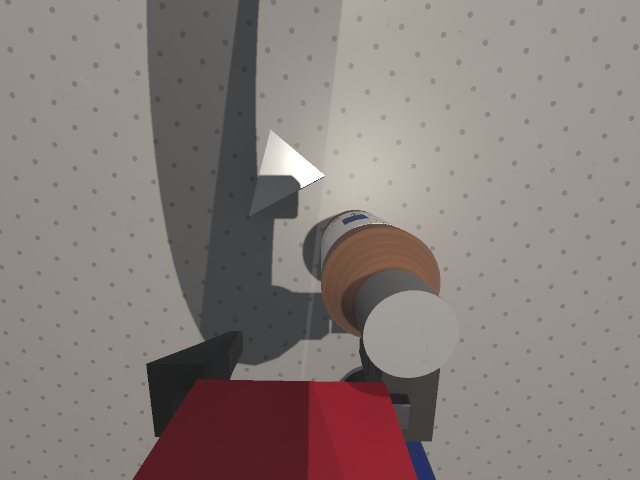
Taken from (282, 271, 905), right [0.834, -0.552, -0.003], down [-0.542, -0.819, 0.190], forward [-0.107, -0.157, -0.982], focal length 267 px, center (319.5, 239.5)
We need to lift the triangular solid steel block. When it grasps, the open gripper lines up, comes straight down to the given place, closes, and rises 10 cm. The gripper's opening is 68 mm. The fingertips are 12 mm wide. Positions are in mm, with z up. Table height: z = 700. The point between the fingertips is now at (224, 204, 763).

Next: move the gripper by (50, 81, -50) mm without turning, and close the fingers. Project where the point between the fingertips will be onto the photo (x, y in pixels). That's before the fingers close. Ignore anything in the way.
(299, 178)

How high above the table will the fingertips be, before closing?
13 mm

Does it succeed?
Yes

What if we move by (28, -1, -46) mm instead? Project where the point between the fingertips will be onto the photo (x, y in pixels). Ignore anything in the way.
(337, 287)

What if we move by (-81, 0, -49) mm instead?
(221, 358)

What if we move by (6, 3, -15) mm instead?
(307, 319)
